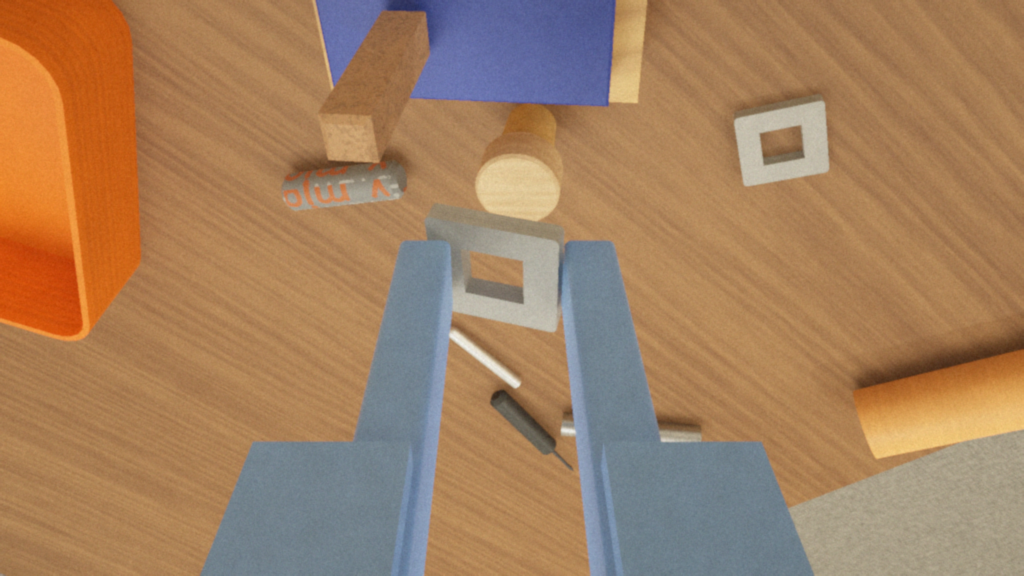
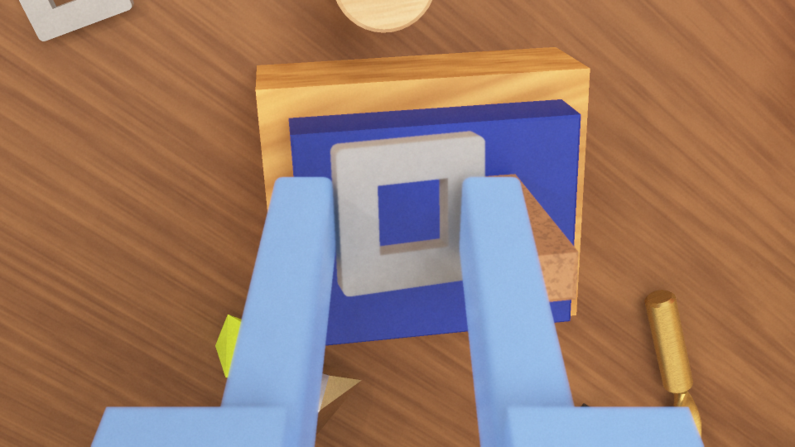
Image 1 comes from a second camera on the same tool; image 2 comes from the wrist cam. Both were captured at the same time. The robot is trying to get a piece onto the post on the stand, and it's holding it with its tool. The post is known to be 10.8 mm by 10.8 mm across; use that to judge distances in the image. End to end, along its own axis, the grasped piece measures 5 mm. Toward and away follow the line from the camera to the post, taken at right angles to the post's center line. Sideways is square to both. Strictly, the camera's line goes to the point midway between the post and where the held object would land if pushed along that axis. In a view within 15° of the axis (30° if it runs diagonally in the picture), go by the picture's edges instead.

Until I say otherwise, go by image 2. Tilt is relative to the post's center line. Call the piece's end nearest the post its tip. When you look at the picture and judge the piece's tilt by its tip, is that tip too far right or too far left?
The tip is too far left.

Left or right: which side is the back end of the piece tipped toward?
Right

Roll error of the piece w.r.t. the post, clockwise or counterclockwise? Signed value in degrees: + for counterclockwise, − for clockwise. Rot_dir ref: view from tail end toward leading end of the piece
-1

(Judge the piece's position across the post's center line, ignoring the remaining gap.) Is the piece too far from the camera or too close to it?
Too close to the camera, by 33 mm.

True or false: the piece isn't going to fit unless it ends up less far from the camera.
False

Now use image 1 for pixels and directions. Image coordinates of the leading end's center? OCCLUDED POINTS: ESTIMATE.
(499, 261)

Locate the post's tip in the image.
(346, 142)

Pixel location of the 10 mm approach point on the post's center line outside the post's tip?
(331, 170)

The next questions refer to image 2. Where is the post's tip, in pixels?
(553, 281)

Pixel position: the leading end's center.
(406, 209)

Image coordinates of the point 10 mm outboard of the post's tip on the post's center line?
(569, 304)

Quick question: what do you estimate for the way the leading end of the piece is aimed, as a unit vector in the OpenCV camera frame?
[-0.29, -0.30, 0.91]

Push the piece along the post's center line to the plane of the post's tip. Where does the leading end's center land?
(399, 193)

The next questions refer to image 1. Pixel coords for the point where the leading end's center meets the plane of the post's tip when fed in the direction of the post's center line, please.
(505, 236)
